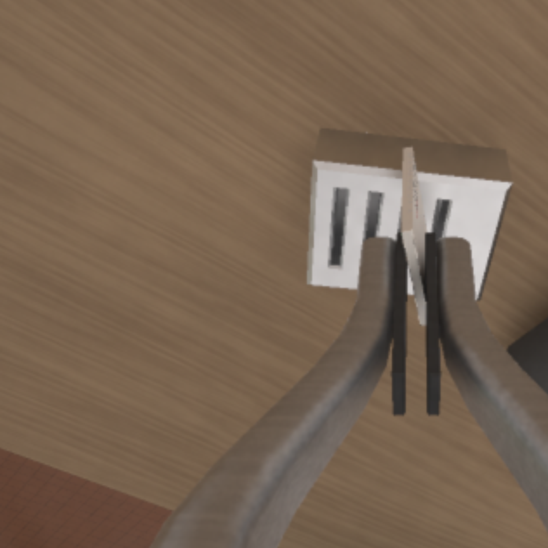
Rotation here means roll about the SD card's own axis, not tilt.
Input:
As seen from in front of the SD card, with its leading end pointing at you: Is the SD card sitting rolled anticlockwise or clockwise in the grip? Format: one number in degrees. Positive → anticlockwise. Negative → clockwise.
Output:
-9
